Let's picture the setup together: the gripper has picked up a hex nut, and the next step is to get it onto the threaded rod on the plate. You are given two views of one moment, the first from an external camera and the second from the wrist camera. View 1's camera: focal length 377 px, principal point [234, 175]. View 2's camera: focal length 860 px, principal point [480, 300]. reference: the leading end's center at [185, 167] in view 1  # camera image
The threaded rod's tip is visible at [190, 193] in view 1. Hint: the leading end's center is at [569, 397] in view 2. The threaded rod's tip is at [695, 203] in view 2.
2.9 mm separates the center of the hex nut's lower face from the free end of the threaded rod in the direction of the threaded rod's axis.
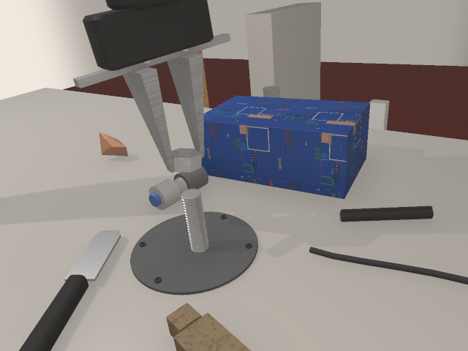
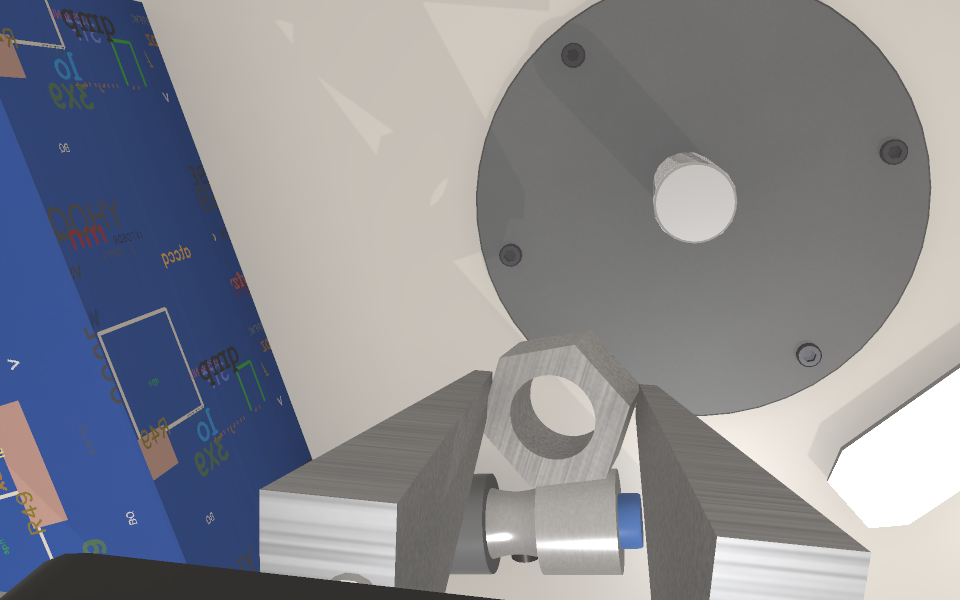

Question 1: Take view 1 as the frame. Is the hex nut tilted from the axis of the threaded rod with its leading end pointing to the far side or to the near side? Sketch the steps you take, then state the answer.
If it were straight, the hex nut would be seen about 65° from end-on
It's seen about 69° from end-on
Its tail end leans 69 - 65 = 4° to the far side, so its leading end points to the near side
Answer: Near side
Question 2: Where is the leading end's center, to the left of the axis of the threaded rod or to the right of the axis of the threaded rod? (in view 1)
Left
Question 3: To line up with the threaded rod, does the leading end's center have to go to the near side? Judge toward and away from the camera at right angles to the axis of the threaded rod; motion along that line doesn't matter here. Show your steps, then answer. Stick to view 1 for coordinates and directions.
Leading end at [185, 167], threaded rod at [190, 193]
Gap along the axis ≈ 2.9 mm
Pushed straight on, it lands at [185, 169]
Its miss has a component of 23.7 px to the far side
Scale that way ≈ 0.53 px/mm
Offset = 23.7 / 0.53 = 44.7 mm
Answer: Yes
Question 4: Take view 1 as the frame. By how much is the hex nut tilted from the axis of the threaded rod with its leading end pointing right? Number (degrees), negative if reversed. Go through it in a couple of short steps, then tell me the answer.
Leading end at [185, 167]
10 mm back along its center line: [184, 156]
If it were straight, that would be at [183, 157]
The difference has a component of 1.4 px right
At about 1.13 px/mm, that's 1.4 / 1.13 = 1.2 mm
Its tail end leans asin(1.2 / 10) = 7° that way, so its leading end points left
Answer: -7
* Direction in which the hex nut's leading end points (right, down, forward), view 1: [-0.02, 0.93, 0.38]
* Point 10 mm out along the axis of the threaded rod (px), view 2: [697, 208]
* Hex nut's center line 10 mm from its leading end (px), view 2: [556, 411]
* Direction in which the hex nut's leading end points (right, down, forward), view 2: [0.33, -0.18, 0.93]
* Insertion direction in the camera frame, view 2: [0.19, -0.20, 0.96]
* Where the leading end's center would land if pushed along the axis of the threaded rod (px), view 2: [570, 392]
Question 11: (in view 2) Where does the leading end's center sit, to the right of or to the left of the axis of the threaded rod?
Left
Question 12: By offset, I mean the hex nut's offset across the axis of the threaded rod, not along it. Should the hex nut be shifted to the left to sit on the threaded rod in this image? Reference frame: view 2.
No
